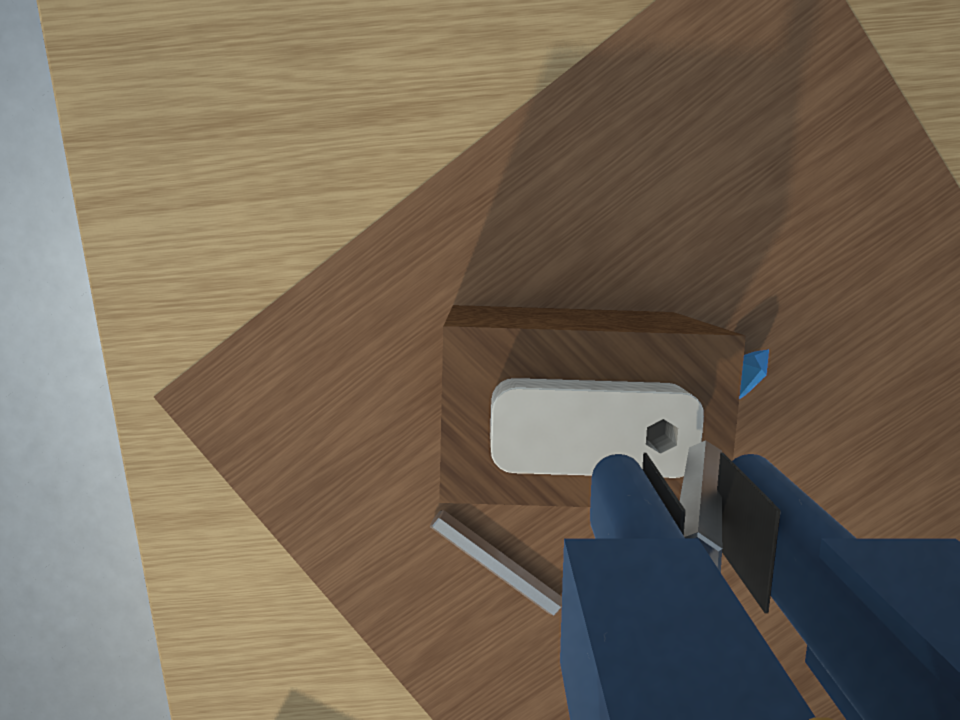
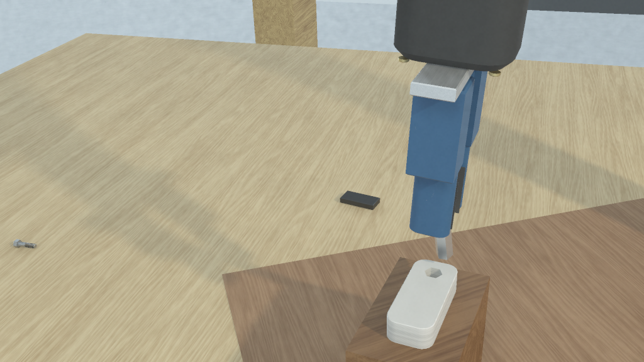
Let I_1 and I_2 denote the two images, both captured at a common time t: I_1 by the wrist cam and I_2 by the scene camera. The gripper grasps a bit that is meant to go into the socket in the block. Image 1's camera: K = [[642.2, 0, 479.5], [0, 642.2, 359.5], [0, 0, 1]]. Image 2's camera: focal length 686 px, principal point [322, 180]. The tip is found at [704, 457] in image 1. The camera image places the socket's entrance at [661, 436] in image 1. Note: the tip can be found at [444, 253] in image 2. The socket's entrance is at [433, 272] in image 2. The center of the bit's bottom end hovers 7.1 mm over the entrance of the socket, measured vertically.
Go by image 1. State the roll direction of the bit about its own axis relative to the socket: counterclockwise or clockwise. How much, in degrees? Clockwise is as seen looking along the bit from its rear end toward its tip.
2° counterclockwise
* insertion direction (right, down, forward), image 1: [0.00, -0.17, 0.99]
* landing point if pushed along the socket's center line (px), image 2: [444, 264]
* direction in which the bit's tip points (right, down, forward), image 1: [0.35, -0.13, 0.93]
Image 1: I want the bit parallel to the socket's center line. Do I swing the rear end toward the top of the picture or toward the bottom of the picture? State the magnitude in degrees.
2° down
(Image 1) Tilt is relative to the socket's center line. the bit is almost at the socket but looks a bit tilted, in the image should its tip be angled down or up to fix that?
its tip should be angled up.
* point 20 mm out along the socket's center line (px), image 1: [684, 459]
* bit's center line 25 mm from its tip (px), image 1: [702, 486]
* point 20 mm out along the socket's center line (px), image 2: [435, 242]
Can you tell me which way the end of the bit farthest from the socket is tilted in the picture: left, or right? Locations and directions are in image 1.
Left
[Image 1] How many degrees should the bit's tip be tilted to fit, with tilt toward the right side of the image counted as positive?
-20°
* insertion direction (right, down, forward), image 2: [0.03, 0.88, 0.47]
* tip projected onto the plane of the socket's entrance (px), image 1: [696, 449]
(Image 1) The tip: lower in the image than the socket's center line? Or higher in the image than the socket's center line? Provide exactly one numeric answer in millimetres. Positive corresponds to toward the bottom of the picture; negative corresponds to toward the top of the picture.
4
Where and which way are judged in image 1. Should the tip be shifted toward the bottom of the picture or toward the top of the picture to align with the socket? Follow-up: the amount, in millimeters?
4 mm up
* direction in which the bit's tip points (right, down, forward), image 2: [0.18, 0.67, 0.72]
